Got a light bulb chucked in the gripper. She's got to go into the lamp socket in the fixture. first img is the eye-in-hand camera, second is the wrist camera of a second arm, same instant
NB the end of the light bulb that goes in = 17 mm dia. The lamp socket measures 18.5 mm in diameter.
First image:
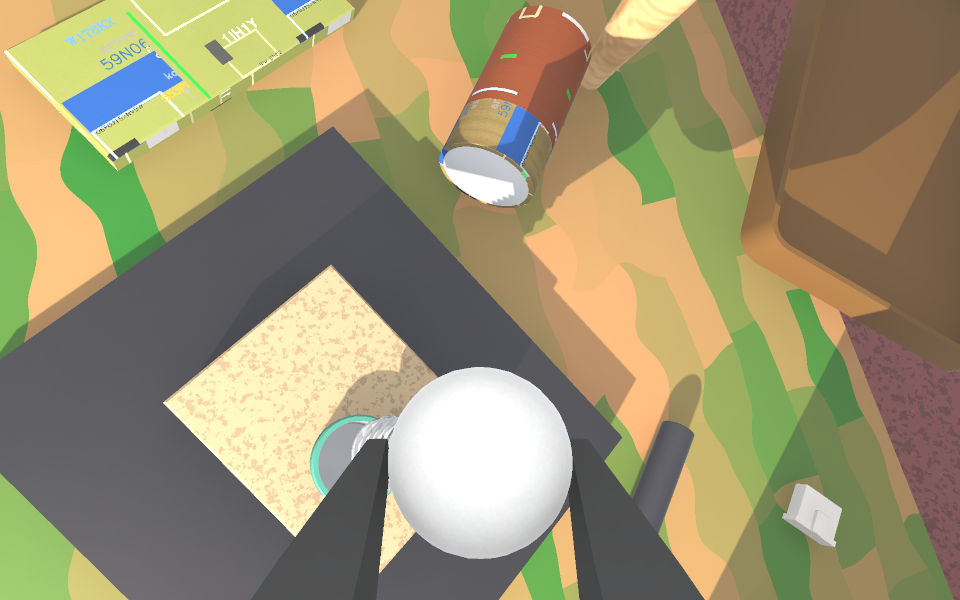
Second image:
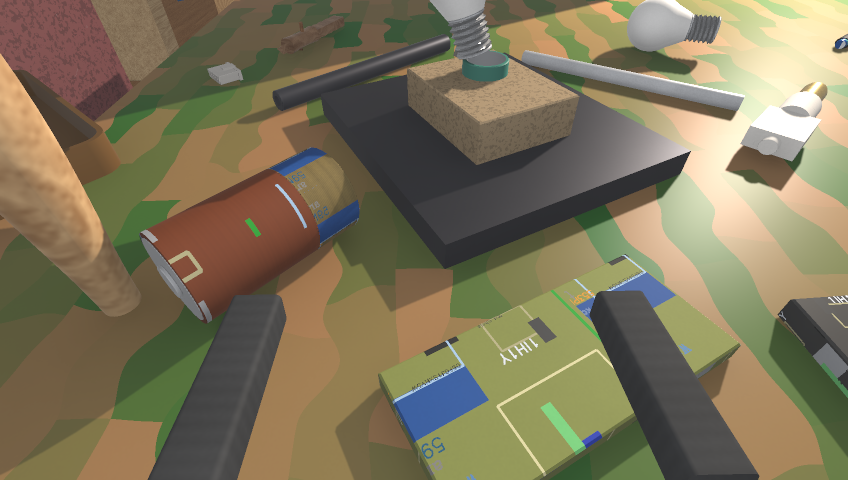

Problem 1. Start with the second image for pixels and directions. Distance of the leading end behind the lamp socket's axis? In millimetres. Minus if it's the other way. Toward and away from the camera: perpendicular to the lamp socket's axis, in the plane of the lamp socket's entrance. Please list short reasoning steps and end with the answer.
Leading end at [474, 52], lamp socket at [485, 58]
Gap along the axis ≈ 2.6 mm
Pushed straight in, it lands at [474, 58]
Its miss has a component of 0.7 px toward the viewer
Scale that way ≈ 0.81 px/mm
Offset = 0.7 / 0.81 = 0.9 mm
Final answer: -0.9

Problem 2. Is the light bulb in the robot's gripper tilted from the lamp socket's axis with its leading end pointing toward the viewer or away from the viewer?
toward

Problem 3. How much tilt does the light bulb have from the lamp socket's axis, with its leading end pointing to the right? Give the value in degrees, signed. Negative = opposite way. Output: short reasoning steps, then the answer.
Leading end at [474, 52]
20 mm back along its center line: [463, 5]
If it were straight, that would be at [478, 4]
The difference has a component of 14.7 px to the left
At about 2.34 px/mm, that's 14.7 / 2.34 = 6.3 mm
Its back end leans asin(6.3 / 20) = 18° that way, so its leading end points to the right
Final answer: 18

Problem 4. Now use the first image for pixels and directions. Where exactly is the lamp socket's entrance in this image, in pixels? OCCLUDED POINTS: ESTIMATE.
[359, 461]

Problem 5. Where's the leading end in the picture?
[382, 453]

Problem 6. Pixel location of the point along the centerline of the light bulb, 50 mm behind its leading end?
[526, 461]

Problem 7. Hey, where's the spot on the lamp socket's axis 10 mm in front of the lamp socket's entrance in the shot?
[365, 462]

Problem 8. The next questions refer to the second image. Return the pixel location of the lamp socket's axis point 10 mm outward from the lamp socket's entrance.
[487, 35]

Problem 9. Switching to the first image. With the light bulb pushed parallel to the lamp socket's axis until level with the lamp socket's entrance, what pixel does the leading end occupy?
[380, 452]

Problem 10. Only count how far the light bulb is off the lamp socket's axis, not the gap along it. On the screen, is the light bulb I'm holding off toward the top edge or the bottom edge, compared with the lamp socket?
top
